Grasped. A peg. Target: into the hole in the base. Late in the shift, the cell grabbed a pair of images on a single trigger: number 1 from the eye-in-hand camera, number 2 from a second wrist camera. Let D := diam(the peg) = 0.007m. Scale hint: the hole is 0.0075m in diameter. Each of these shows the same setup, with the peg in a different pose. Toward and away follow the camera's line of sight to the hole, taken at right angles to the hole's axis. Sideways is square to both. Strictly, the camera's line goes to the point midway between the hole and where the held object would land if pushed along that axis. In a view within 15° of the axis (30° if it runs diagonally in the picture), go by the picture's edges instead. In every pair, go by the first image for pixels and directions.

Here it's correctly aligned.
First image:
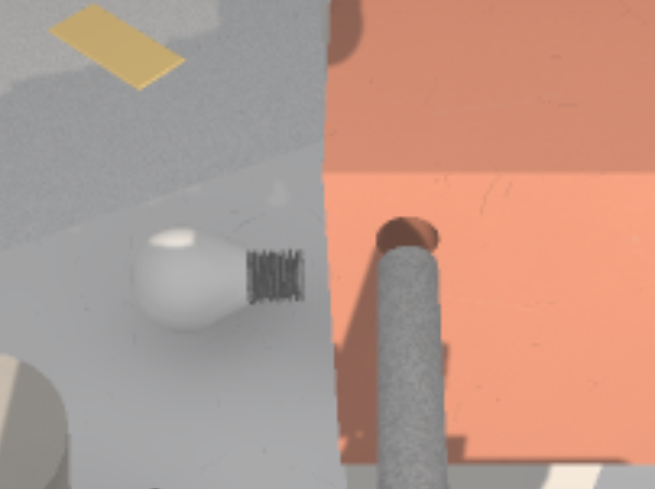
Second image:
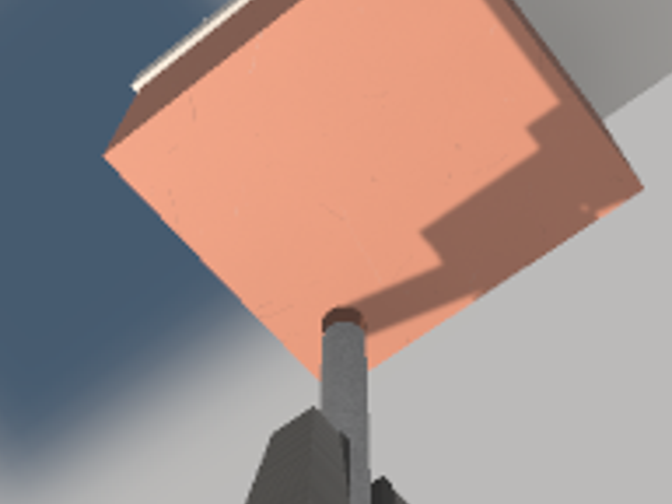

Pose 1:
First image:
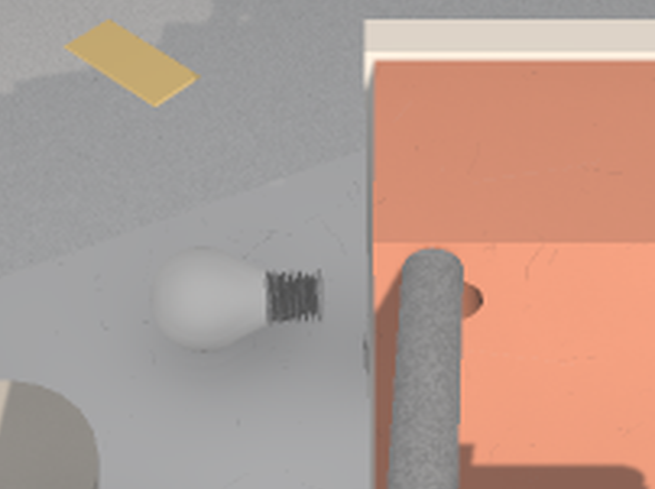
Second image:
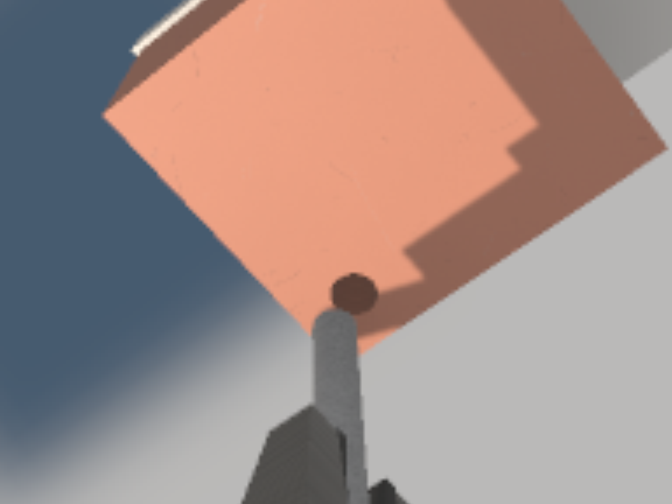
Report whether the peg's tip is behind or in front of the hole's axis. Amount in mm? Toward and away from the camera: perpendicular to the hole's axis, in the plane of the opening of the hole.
6.2 mm in front
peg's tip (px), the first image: [432, 270]

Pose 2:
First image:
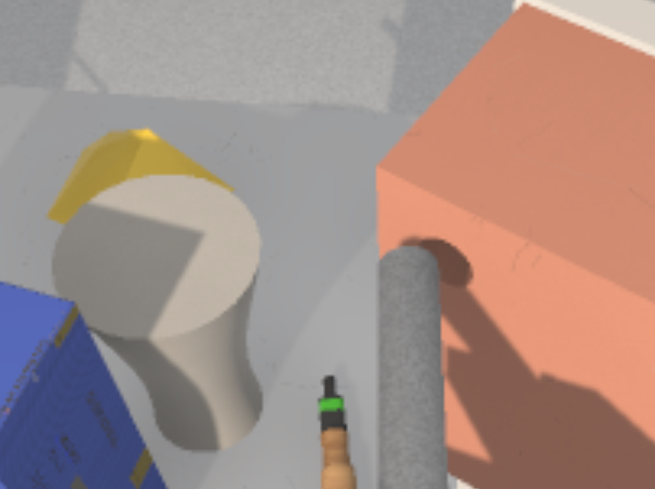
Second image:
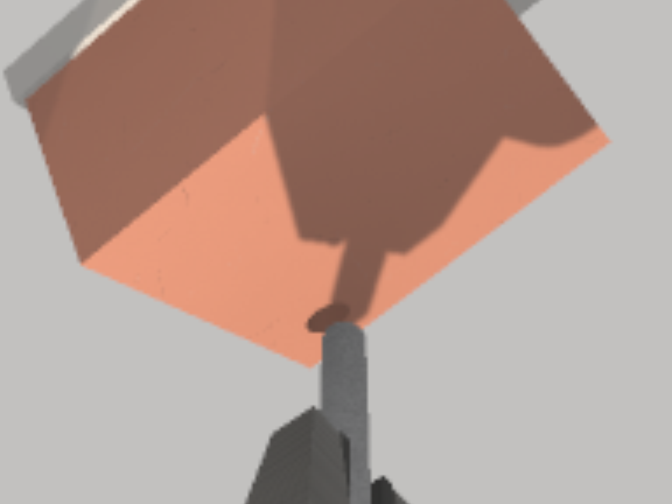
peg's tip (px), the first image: [407, 267]

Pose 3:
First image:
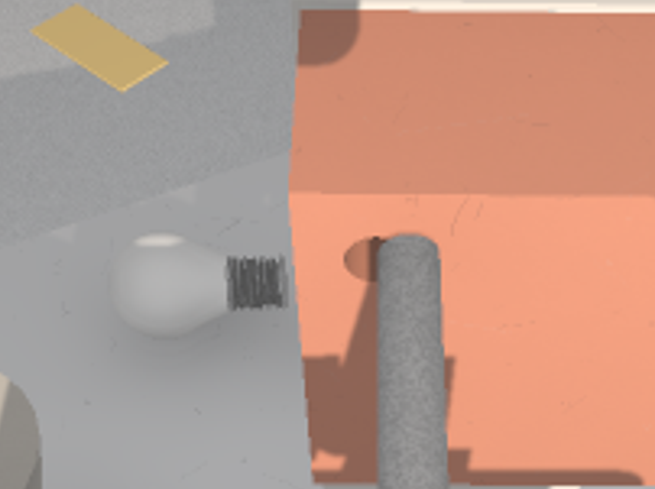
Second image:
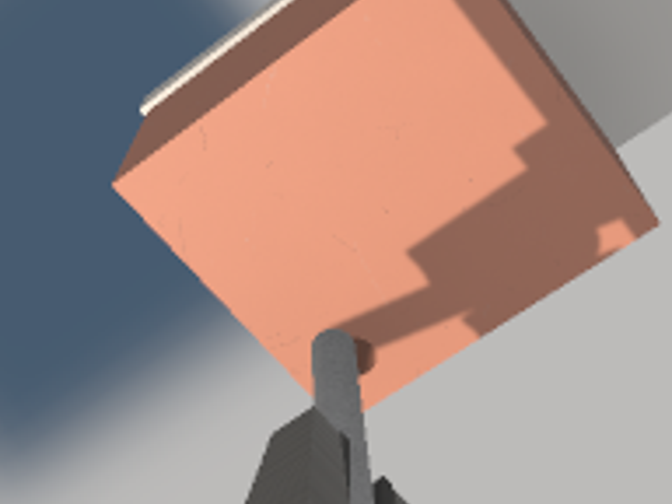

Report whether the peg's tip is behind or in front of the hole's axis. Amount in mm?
1.2 mm in front
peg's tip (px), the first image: [408, 254]

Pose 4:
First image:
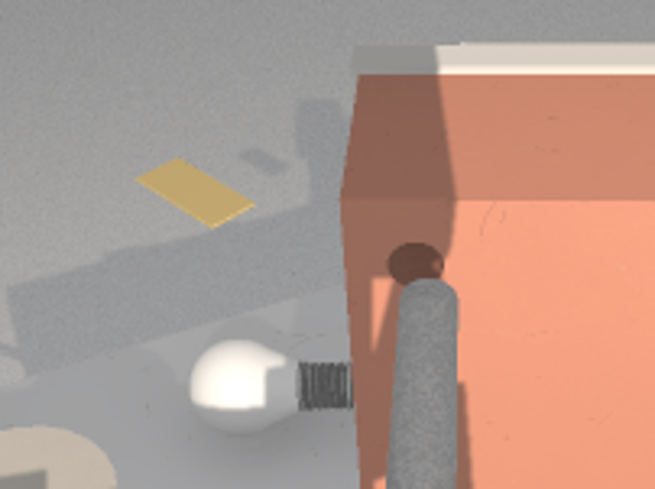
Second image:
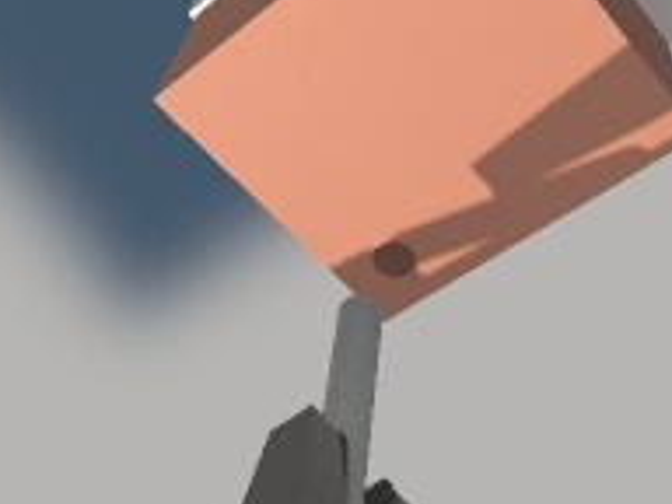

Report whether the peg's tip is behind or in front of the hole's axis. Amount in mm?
4.3 mm in front
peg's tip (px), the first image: [428, 301]
